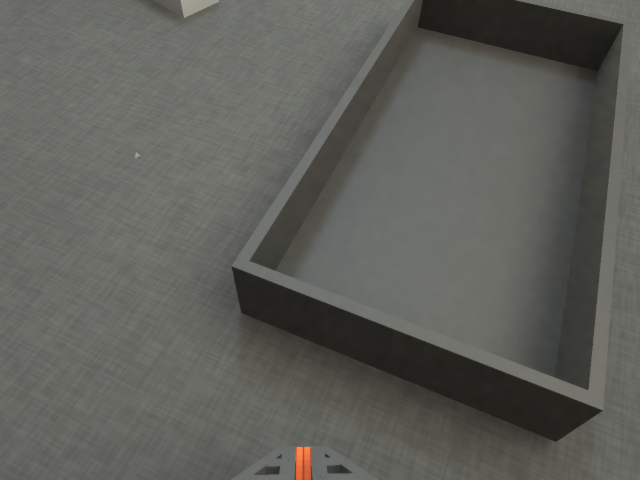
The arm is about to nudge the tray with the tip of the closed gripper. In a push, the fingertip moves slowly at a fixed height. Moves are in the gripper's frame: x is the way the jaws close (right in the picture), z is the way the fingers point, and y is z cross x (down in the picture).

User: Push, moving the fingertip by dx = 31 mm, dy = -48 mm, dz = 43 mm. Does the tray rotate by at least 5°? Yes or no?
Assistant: No
